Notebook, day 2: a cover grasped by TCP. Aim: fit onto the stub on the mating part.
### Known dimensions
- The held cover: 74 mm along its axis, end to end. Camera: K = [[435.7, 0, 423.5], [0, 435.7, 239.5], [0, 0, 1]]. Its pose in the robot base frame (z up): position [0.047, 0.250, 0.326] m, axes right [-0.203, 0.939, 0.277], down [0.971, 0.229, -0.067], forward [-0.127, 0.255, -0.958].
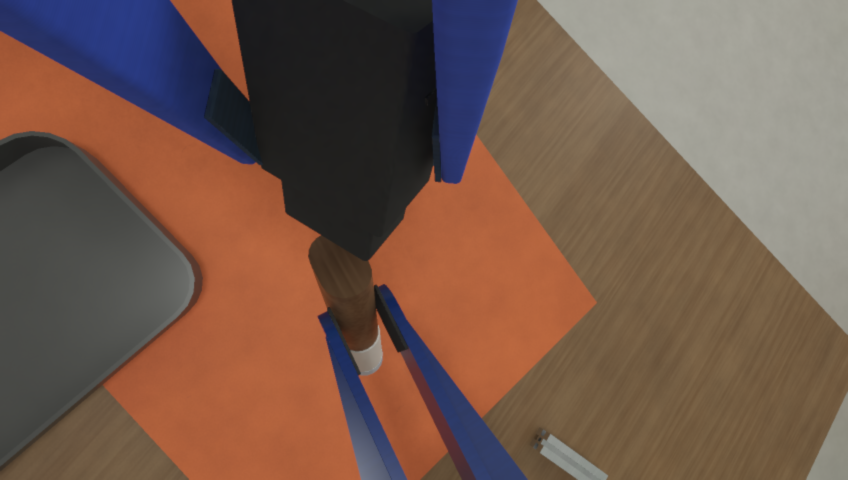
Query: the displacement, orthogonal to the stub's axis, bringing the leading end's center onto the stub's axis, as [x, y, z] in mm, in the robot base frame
[9.6, -1.7, 3.7]
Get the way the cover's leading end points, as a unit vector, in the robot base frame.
[0.48, 0.17, -0.86]
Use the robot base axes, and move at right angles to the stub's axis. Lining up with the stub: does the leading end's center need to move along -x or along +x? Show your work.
Move right ≈ -5.1 mm, along [-0.41, 0.90, 0.11]
Move farther from the camera ≈ -9.1 mm, along [-0.82, -0.32, -0.47]
x: -5.1 × -0.41 + -9.1 × -0.82 = 9.6 mm
Answer: +x
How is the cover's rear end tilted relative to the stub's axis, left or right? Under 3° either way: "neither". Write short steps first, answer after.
Leading end at (346, 214)
50 mm back along its center line: (352, 76)
If it were straight, that would be at (322, 86)
The difference has a component of 31.9 px right
At about 4.59 px/mm, that's 31.9 / 4.59 = 6.9 mm
Its rear end leans asin(6.9 / 50) = 8° that way, so its leading end points left
Answer: Right
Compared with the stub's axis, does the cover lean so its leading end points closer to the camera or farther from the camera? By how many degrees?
Closer, 3°
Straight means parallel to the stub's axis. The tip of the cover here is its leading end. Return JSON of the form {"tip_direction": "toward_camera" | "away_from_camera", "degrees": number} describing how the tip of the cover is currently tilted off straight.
{"tip_direction": "toward_camera", "degrees": 3}
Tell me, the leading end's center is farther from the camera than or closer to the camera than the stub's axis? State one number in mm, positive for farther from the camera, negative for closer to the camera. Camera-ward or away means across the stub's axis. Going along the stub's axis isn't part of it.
9.1
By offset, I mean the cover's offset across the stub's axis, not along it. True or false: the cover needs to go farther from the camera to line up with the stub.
False
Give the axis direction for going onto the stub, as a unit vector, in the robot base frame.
[0.39, 0.28, -0.88]
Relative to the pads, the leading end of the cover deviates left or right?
Left
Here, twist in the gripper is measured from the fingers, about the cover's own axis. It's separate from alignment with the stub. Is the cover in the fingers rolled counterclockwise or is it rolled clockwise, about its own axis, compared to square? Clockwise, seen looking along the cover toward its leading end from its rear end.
Clockwise
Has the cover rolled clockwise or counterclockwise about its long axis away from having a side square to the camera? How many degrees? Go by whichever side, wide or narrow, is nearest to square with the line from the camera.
Clockwise, 34°
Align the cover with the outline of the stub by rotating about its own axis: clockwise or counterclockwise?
Clockwise
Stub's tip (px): (339, 263)
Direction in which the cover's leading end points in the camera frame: [-0.18, 0.57, 0.80]
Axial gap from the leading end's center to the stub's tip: 13.7 mm
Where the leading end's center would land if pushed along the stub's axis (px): (350, 236)
